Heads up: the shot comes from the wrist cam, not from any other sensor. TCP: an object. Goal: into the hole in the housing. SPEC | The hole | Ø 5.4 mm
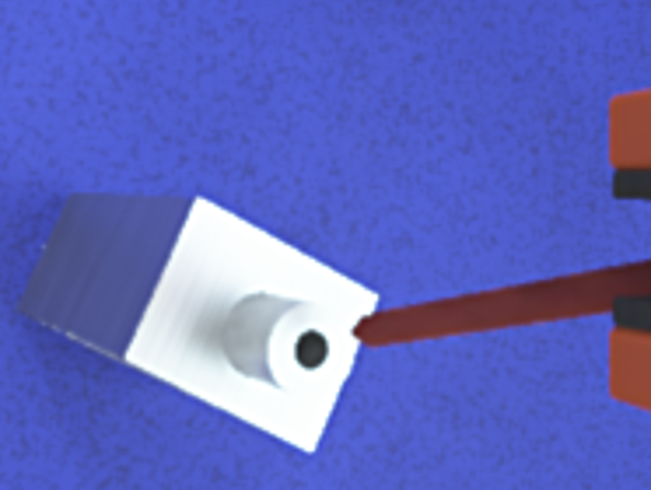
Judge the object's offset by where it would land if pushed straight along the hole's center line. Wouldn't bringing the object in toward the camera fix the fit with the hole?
Yes
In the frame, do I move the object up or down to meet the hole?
down
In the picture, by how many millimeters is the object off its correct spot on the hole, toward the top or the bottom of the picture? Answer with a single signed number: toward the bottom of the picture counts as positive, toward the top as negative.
-3.5 mm
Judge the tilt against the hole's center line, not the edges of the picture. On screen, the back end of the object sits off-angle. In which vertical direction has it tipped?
Up
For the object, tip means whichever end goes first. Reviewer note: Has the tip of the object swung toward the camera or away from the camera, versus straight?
The tip has swung 3.5° toward the camera.
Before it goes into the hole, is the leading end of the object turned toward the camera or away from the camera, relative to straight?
toward
